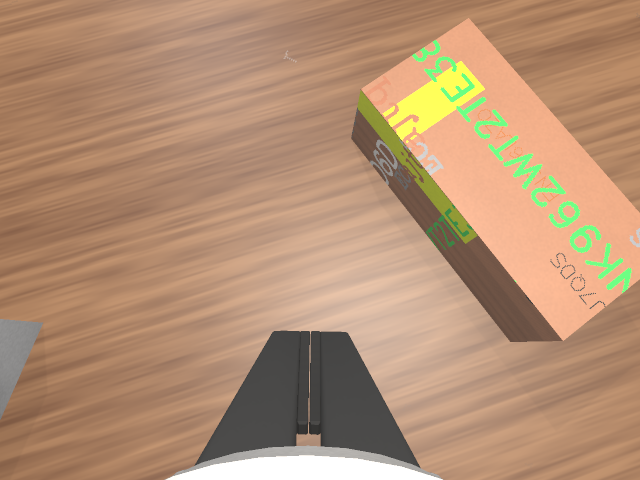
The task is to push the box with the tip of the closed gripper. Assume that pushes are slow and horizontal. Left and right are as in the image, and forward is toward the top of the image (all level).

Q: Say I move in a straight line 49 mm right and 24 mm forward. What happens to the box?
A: It slides, and turns counterclockwise by about 20° (seen from above).

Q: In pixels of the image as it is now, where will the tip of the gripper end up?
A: [496, 242]

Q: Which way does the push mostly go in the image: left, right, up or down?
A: right
